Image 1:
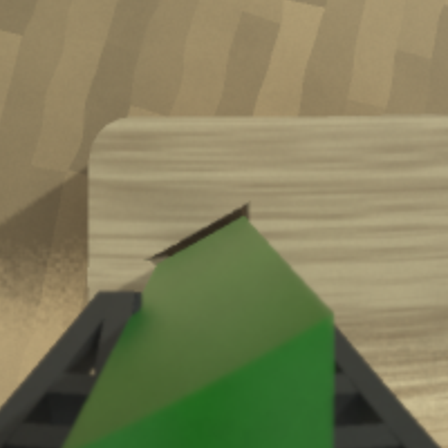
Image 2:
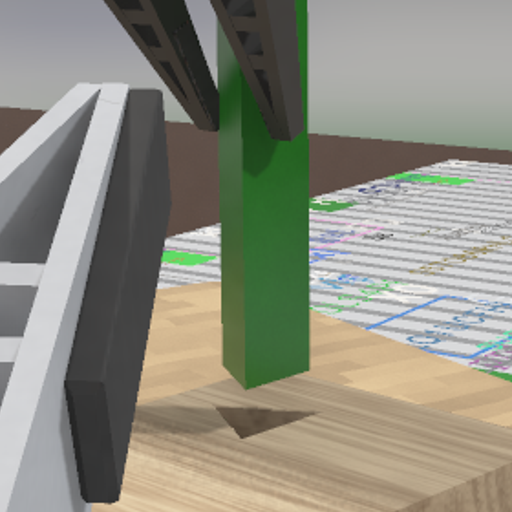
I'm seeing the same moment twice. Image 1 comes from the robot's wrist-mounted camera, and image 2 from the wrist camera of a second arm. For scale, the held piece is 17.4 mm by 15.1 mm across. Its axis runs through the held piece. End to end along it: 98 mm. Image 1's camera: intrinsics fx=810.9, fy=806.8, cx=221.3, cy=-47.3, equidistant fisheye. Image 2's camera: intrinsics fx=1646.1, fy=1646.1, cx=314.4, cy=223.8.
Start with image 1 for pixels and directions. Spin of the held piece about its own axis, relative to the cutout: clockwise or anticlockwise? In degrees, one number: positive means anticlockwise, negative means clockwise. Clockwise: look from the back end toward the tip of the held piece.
0

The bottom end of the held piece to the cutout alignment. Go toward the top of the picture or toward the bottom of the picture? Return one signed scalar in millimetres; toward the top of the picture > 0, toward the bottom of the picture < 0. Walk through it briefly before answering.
Tip at [214, 264], cutout at [214, 260]
Gap along the axis ≈ 8.4 mm
Pushed straight in, it lands at [214, 259]
Its miss has a component of 1.3 px toward the top of the picture
Scale that way ≈ 5.28 px/mm
Offset = 1.3 / 5.28 = 0.2 mm
Answer: -0.2

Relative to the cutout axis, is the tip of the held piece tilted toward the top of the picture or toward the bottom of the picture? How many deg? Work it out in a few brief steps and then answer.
Tip at [214, 264]
50 mm back along its center line: [221, 315]
If it were straight, that would be at [221, 314]
The difference has a component of 0.1 px toward the bottom of the picture
At about 8.44 px/mm, that's 0.1 / 8.44 = 0.0 mm
Its back end leans asin(0.0 / 50) = 0° that way
Answer: 0 degrees

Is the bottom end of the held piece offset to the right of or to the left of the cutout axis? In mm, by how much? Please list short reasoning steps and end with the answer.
Tip at [214, 264], cutout at [214, 260]
Gap along the axis ≈ 8.4 mm
Pushed straight in, it lands at [214, 259]
Its miss has a component of 0.1 px to the right
Scale that way ≈ 5.47 px/mm
Offset = 0.1 / 5.47 = 0.0 mm
Answer: 0.0 mm
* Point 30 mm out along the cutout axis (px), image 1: [217, 283]
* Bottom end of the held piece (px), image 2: [259, 375]
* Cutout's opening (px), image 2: [259, 418]
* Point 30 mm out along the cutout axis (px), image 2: [257, 264]
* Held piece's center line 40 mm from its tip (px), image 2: [256, 166]
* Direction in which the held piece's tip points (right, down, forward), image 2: [0.01, 0.98, 0.19]
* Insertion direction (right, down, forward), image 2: [0.01, 0.98, 0.19]
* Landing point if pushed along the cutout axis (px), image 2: [259, 417]
